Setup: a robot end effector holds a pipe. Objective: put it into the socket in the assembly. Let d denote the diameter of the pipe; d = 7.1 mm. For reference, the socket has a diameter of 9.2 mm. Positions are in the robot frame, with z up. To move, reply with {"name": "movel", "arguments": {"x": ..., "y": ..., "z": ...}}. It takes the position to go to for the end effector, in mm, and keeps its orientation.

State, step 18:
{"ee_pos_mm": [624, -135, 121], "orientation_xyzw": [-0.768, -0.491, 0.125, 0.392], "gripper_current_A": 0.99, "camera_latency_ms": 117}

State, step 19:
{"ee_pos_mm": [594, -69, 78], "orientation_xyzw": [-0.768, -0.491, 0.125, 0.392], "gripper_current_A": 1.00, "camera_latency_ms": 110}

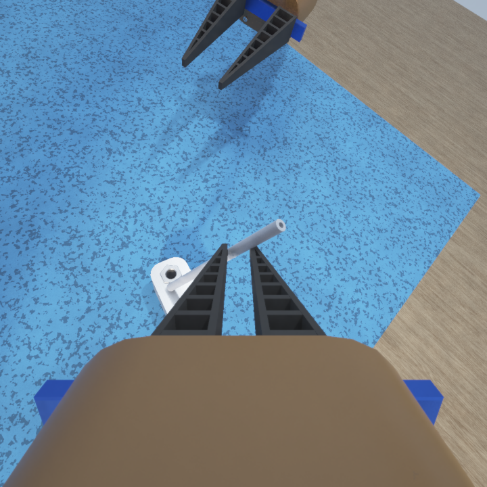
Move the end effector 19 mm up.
{"name": "movel", "arguments": {"x": 594, "y": -69, "z": 97}}
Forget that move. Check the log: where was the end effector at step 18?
[624, -135, 121]
